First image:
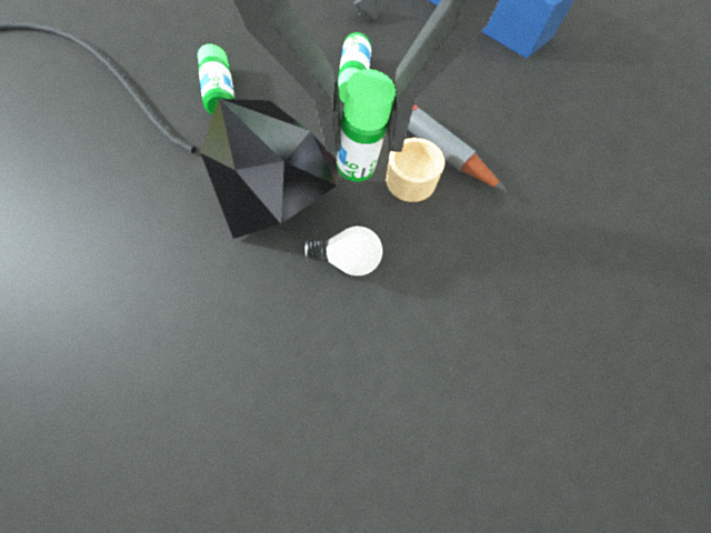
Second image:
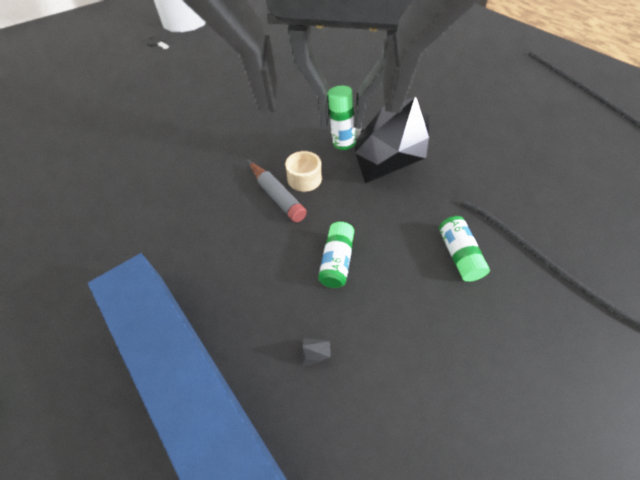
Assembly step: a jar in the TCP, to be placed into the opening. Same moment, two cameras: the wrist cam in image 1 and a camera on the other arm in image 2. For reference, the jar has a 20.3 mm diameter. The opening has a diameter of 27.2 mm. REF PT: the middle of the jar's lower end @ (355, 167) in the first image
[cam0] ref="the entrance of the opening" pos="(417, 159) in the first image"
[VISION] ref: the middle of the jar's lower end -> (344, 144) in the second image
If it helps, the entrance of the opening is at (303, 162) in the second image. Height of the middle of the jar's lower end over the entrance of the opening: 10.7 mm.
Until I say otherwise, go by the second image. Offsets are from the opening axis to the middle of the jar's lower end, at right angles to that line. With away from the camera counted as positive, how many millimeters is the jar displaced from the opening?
11.3 mm
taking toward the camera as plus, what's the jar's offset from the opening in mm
-11.3 mm
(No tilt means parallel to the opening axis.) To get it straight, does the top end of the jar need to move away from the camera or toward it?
Toward
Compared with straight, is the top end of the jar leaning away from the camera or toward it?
Away
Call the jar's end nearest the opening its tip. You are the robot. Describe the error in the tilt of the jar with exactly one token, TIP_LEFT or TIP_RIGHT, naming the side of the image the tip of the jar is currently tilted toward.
TIP_RIGHT
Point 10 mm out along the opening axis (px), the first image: (420, 146)
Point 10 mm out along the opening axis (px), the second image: (302, 154)
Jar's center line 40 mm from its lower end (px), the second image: (340, 103)
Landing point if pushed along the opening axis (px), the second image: (344, 153)
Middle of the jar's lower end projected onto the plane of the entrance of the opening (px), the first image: (355, 179)
